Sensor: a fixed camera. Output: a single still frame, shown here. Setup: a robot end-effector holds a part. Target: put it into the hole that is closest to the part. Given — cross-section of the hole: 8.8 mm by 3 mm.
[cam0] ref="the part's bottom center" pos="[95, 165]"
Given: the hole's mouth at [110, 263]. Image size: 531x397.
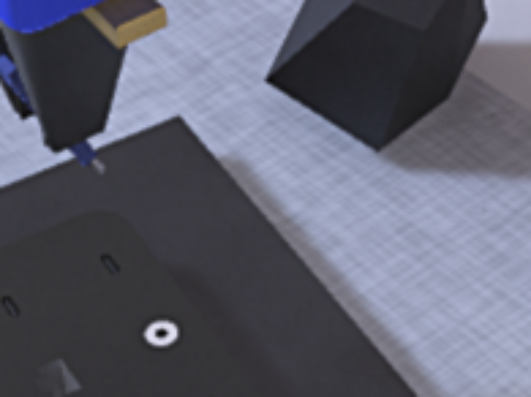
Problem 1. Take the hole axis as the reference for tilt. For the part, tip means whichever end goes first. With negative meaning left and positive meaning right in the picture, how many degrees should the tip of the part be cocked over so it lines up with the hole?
-24°
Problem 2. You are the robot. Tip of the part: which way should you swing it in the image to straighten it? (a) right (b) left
b
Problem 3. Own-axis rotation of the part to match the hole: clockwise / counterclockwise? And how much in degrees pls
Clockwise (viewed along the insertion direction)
Hard to tell from this view: probably between 23 degrees clockwise and 7 degrees counterclockwise. I'd look again from closer, or from another side.
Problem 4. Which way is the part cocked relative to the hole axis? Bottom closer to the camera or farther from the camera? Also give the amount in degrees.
farther, 10 degrees
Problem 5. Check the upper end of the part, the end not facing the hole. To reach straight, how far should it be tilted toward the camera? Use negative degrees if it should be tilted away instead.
-10°
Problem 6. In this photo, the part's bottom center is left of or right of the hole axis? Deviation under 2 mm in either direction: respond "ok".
ok
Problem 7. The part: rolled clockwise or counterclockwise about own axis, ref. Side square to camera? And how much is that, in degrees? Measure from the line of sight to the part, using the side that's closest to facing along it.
Unclear from this view: probably between 5 degrees clockwise and 25 degrees counterclockwise. I'd look again from closer, or from another side.
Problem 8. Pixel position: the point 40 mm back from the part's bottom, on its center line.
[21, 82]
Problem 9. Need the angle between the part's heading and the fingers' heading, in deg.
26 degrees
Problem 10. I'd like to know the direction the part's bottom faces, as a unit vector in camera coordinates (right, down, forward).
[0.48, 0.67, 0.56]
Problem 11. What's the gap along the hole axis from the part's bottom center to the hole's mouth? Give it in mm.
34.1 mm
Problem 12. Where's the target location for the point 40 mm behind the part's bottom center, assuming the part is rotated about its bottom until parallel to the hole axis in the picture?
[78, 46]
